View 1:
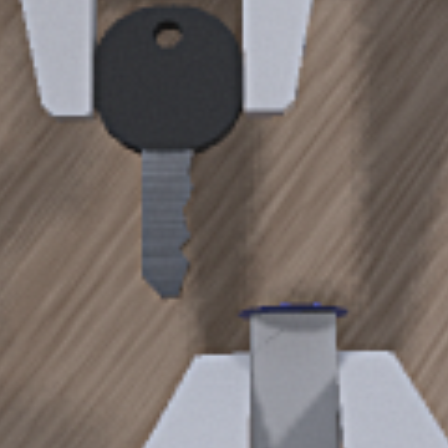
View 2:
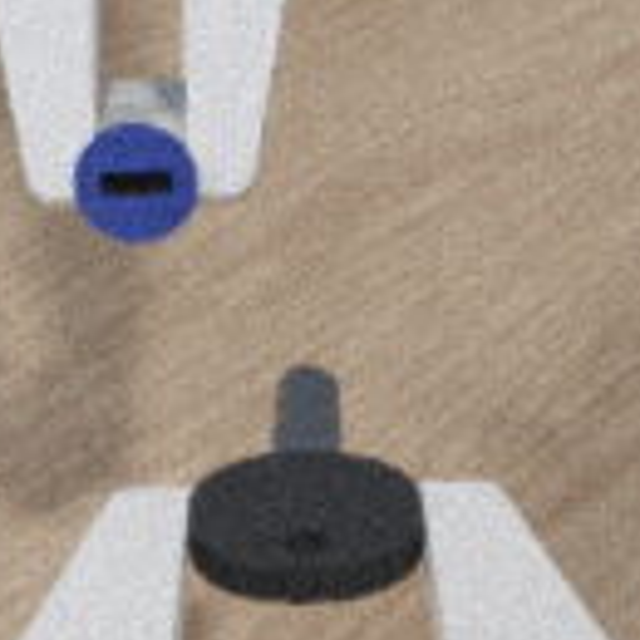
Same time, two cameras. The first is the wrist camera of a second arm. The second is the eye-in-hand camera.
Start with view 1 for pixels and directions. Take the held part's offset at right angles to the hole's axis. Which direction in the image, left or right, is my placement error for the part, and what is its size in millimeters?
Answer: Left, 15.9 mm
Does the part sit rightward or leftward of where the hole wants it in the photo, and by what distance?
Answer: Leftward, 15.9 mm
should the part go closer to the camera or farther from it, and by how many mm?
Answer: closer to the camera, 21.3 mm
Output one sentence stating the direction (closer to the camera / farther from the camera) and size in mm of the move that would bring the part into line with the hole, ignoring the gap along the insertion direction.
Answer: Move it 21.3 mm closer to the camera.
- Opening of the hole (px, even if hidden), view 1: [292, 313]
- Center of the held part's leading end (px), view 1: [170, 298]
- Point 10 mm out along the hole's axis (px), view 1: [291, 233]
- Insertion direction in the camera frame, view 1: [0.02, 0.98, -0.19]
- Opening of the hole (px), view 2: [136, 183]
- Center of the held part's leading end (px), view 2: [302, 376]
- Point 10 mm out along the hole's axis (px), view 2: [128, 216]
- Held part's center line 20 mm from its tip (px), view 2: [304, 464]
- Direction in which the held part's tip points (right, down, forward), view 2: [0.00, -0.41, 0.91]
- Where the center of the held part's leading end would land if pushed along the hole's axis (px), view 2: [301, 353]
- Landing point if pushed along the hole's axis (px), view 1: [170, 339]
